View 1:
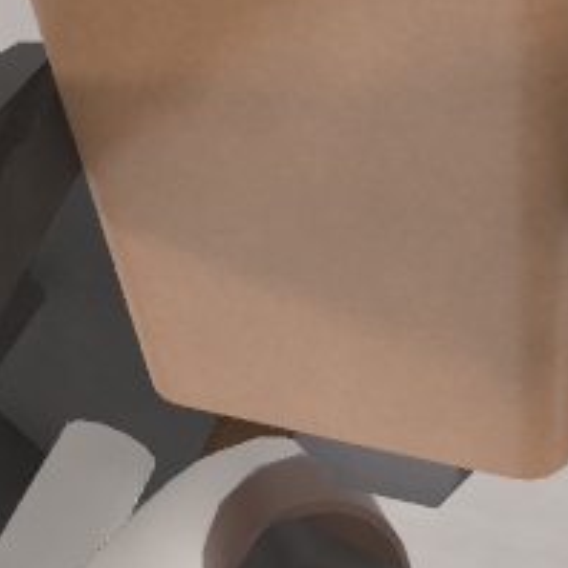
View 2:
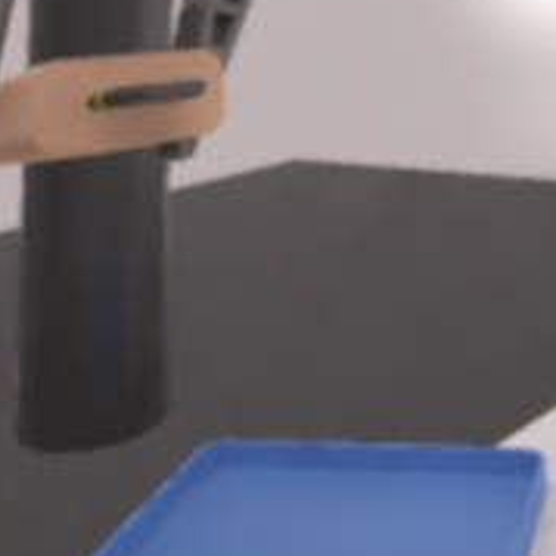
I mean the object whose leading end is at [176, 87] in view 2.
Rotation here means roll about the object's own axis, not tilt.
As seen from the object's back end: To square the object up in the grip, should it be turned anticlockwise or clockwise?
Anticlockwise
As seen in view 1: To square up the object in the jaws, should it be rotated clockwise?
No
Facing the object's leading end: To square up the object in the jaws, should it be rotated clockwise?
Yes
